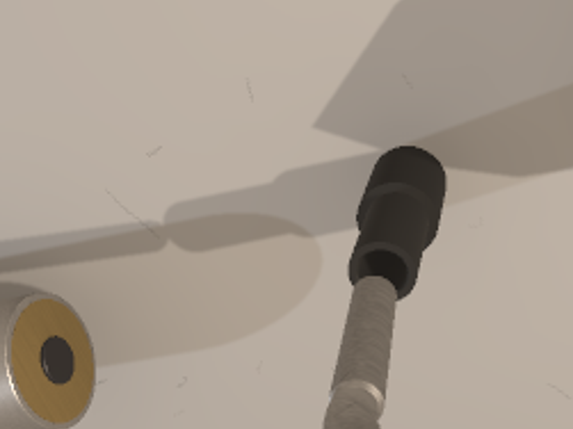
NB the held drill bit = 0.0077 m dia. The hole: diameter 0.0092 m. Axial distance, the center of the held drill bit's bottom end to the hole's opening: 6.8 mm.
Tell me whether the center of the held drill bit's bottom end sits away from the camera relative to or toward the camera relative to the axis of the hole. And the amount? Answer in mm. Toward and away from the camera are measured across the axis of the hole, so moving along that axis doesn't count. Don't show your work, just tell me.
Away, 0.4 mm
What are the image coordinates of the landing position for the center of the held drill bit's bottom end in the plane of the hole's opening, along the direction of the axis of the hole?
[380, 274]
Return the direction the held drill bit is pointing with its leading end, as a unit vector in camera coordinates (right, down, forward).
[0.02, -0.44, 0.90]
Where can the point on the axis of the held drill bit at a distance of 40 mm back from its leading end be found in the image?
[353, 421]
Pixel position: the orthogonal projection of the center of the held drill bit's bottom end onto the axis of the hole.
[376, 292]
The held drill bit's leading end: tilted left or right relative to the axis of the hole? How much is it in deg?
Left, 2.9°
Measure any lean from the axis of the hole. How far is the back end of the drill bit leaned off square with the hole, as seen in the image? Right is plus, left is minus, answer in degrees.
2.9°
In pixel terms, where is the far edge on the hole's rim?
[376, 294]
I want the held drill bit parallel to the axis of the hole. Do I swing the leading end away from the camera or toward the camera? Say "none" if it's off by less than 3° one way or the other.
Toward
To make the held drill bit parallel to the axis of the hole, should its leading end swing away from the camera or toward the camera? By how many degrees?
Toward, 7.1°
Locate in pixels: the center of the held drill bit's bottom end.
[374, 294]
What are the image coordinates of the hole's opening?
[382, 273]
